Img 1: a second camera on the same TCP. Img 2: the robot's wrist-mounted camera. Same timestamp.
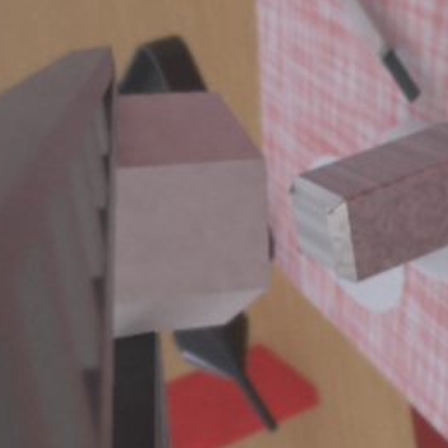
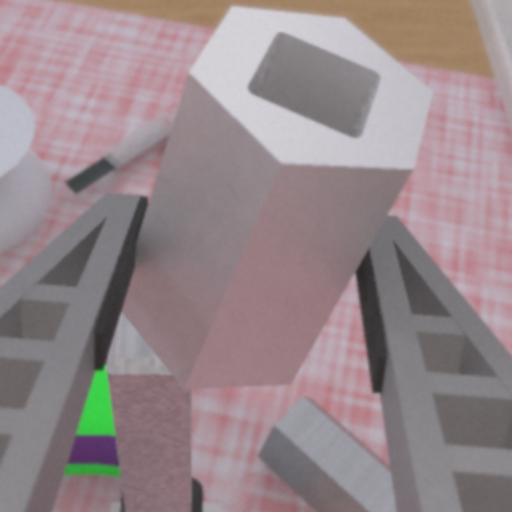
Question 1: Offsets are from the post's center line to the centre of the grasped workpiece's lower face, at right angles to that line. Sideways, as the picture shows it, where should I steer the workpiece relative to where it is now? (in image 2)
Further left
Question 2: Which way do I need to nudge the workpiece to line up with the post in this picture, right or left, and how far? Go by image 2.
Left, 10.3 mm
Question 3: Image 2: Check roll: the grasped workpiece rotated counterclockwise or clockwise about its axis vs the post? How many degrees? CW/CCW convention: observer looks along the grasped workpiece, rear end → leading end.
clockwise, 19.5°
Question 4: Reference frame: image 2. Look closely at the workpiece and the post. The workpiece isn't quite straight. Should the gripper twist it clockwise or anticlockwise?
anticlockwise
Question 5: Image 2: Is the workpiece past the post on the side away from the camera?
No
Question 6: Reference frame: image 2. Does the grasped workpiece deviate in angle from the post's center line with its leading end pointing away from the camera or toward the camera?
toward
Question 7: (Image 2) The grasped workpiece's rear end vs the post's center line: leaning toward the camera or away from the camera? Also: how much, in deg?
away, 3.6°
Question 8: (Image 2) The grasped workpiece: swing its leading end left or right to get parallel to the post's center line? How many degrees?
right, 13.4°
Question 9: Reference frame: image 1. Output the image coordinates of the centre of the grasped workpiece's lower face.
(223, 207)
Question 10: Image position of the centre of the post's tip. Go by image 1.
(312, 232)
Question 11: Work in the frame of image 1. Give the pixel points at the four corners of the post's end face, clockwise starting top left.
(286, 187), (329, 209), (339, 280), (297, 253)
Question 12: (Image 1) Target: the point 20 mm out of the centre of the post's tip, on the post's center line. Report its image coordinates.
(183, 282)
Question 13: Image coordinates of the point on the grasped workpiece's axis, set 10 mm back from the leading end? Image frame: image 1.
(148, 214)
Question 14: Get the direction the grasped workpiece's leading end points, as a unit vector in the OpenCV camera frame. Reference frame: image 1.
[0.95, -0.04, 0.30]
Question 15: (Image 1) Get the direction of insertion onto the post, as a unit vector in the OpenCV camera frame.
[0.91, -0.28, 0.31]
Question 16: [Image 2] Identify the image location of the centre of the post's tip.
(150, 330)
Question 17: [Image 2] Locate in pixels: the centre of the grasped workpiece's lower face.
(220, 306)
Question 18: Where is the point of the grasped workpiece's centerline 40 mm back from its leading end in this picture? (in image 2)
(311, 95)
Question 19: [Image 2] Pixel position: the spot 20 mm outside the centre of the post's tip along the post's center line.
(145, 254)
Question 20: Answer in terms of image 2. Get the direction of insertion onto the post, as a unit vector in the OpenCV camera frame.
[-0.05, 0.70, 0.72]
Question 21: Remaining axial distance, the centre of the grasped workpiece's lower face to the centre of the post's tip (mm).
14.7 mm
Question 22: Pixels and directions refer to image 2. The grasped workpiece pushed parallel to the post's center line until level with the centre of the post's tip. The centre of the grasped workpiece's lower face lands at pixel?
(217, 359)
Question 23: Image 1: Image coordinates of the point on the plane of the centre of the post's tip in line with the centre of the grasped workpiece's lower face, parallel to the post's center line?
(321, 172)
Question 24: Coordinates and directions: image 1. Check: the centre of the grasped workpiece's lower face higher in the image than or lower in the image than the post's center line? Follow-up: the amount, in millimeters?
higher, 7.0 mm
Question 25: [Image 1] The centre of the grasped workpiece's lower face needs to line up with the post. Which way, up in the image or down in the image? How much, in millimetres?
down, 7.0 mm
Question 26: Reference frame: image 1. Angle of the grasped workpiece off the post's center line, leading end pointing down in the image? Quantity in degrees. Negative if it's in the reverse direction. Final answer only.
+13.6
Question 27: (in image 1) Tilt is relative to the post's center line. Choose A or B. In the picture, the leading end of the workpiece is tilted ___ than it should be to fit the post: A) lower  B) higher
A
